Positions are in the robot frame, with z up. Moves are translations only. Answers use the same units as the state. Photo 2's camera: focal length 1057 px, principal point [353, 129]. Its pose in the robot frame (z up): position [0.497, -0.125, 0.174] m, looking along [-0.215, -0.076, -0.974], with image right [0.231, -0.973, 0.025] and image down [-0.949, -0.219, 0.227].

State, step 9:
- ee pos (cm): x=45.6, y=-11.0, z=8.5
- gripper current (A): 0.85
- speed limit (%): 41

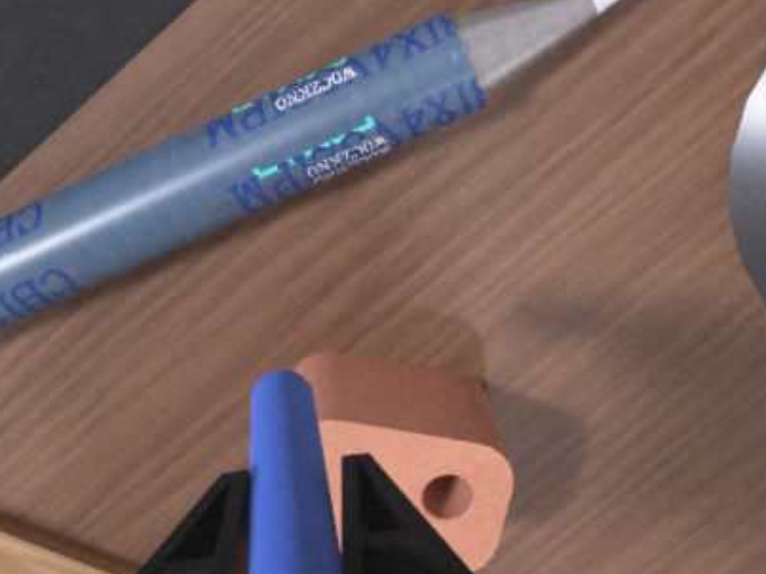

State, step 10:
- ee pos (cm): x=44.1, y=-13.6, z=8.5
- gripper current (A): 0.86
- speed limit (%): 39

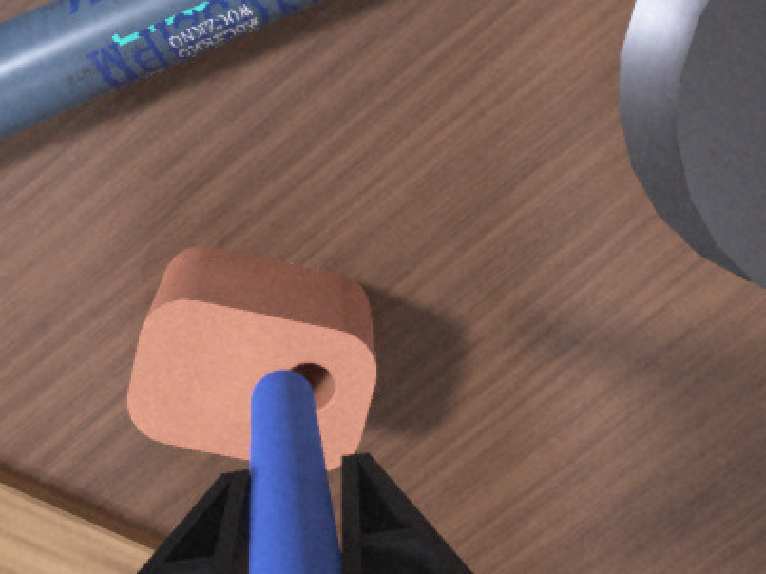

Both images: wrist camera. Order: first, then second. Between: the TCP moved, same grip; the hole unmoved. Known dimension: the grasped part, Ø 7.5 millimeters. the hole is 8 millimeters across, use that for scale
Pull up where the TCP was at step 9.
x=45.6, y=-11.0, z=8.5

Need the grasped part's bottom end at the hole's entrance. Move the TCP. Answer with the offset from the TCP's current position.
x=-1.4, y=-0.6, z=-3.3
